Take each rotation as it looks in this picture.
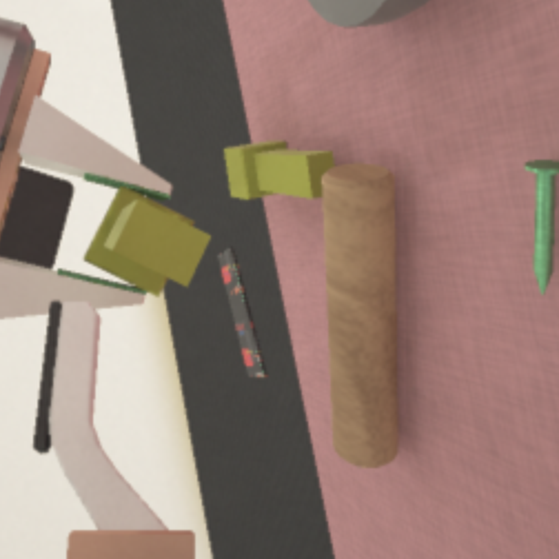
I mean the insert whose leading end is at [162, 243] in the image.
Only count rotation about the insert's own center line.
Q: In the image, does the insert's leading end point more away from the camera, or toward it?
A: Toward
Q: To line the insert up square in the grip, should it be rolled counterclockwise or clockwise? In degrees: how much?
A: Counterclockwise, 12.4°
